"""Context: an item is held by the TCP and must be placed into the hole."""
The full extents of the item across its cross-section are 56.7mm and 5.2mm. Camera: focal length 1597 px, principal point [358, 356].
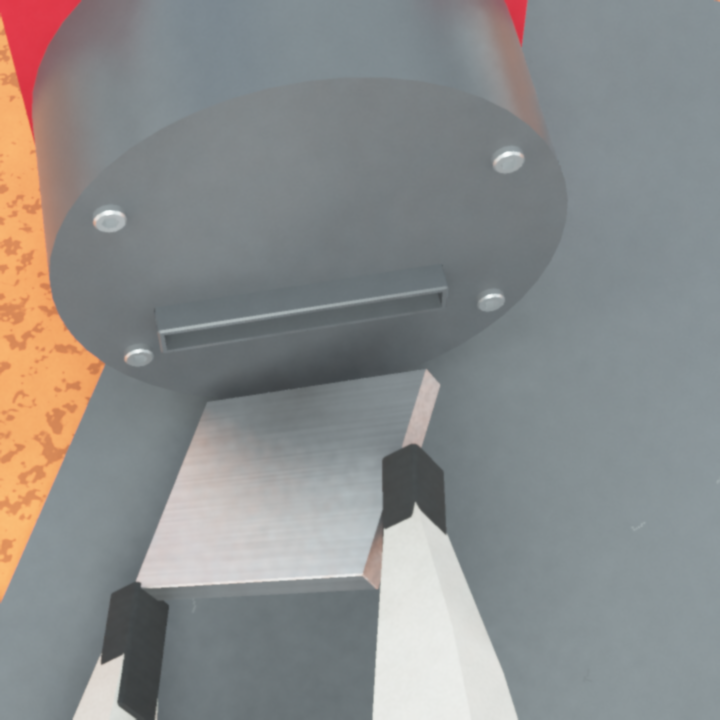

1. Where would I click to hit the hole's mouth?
[305, 321]
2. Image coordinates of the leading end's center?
[318, 393]
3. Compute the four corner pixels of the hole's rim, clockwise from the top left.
[164, 335], [442, 291], [441, 307], [167, 350]
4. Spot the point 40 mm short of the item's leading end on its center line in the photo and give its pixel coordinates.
[258, 564]
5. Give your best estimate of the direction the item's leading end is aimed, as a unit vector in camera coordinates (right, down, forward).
[0.27, -0.80, 0.54]
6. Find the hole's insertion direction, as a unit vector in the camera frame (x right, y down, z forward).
[-0.19, -0.83, 0.53]
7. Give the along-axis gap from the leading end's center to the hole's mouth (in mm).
13.5 mm
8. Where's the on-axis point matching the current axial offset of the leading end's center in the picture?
[316, 376]
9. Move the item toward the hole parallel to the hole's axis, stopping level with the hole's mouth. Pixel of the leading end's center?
[307, 338]
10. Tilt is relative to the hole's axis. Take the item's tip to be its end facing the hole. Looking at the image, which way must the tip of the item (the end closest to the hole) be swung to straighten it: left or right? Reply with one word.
left
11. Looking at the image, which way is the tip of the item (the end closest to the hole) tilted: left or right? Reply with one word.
right
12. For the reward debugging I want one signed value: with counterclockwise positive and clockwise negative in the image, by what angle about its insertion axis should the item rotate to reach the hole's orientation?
-34.5°
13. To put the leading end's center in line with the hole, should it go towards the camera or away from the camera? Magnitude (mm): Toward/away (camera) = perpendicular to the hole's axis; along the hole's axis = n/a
towards, 6.4 mm
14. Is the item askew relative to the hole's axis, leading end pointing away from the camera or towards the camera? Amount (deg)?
away, 4.0 degrees
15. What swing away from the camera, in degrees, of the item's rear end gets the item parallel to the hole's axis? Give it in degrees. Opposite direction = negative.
4.0
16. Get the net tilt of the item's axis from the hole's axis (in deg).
26.6 degrees
